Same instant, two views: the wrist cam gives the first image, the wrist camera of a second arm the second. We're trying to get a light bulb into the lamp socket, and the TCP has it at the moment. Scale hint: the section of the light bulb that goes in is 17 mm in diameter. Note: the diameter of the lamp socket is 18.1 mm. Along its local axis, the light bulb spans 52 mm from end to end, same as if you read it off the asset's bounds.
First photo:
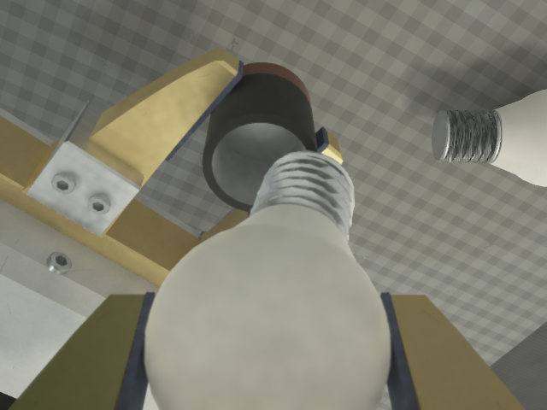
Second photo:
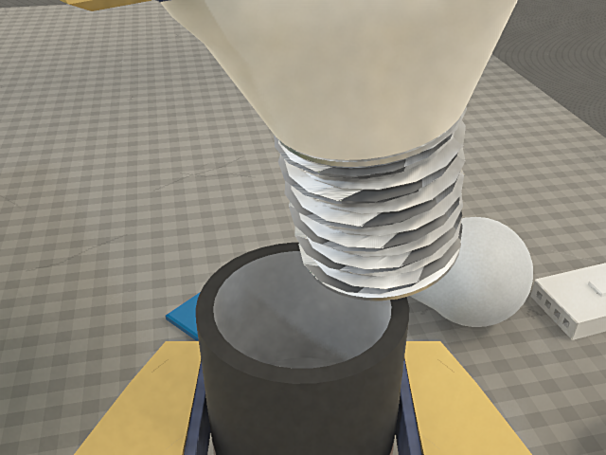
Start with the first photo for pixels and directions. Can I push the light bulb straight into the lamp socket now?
Not yet. Swing the light bulb's tail end 12° right, pivoting on its leading end. Move the light bulb 0.88 cm left and 0.25 cm toward the camera. Then guide it straight in.
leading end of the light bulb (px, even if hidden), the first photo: (309, 188)
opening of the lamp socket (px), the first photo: (260, 166)
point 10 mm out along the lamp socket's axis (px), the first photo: (259, 197)
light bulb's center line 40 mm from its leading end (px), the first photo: (261, 365)
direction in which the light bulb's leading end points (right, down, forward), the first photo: [0.20, -0.57, 0.79]
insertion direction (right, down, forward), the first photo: [-0.01, -0.58, 0.81]
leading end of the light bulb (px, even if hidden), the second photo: (380, 244)
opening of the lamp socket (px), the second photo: (302, 302)
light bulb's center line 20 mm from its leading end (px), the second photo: (361, 69)
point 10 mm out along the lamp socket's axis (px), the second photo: (301, 220)
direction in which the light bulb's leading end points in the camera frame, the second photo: [0.16, 0.74, 0.65]
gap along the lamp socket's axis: 0.43 cm
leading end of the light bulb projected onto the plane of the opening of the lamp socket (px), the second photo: (377, 276)
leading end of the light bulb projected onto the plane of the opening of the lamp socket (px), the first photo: (308, 175)
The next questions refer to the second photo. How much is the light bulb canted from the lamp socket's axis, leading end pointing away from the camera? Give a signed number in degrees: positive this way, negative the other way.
9
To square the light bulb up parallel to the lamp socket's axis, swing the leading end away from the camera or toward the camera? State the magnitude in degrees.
toward, 9°
